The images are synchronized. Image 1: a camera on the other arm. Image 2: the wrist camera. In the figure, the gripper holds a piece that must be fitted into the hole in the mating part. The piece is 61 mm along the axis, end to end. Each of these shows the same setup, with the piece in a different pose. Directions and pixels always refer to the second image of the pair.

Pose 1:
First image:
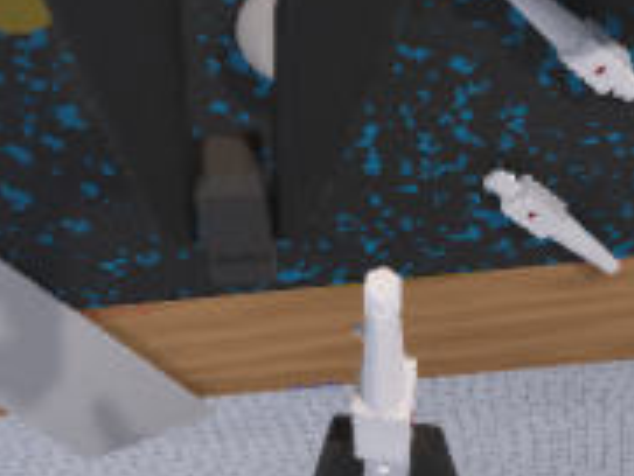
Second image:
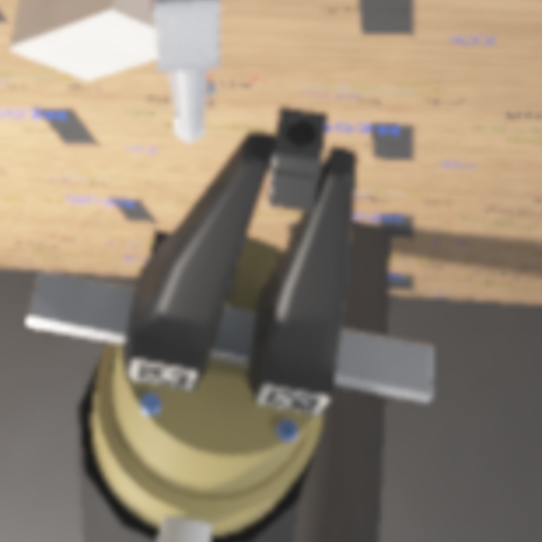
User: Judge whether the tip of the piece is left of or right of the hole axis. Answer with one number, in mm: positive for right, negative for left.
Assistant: -18.9
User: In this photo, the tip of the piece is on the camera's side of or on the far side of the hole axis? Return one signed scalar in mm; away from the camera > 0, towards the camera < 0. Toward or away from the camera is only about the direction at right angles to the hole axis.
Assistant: -2.8
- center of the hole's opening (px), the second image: [300, 132]
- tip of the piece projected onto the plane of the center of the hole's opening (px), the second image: [190, 138]

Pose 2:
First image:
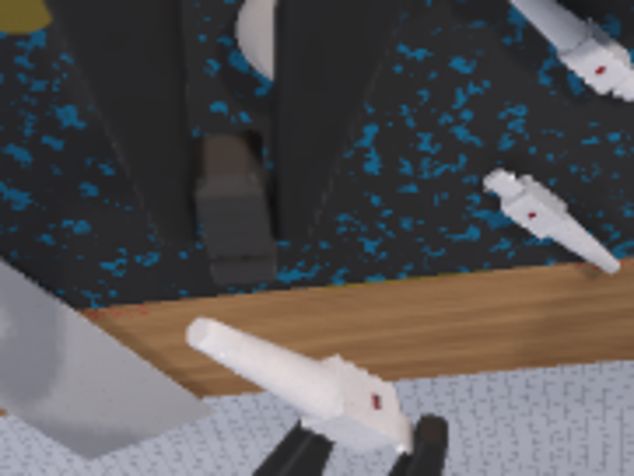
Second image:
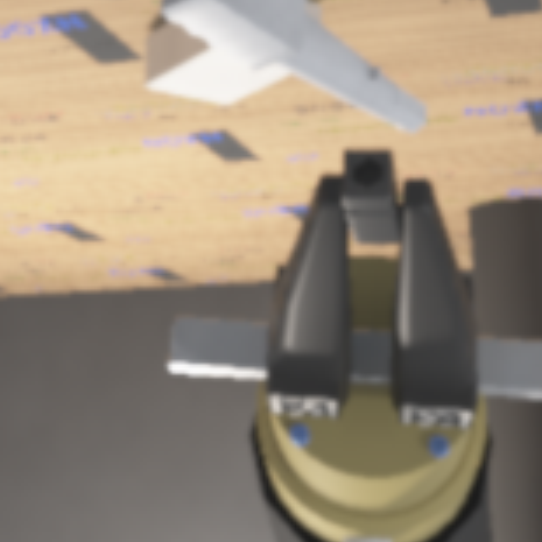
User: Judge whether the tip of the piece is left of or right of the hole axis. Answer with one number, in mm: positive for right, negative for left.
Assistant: 9.3
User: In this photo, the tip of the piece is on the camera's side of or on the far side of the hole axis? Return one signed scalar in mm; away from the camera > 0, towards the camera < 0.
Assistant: -2.0
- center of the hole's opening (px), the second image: [367, 172]
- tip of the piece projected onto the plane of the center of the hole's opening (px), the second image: [422, 174]
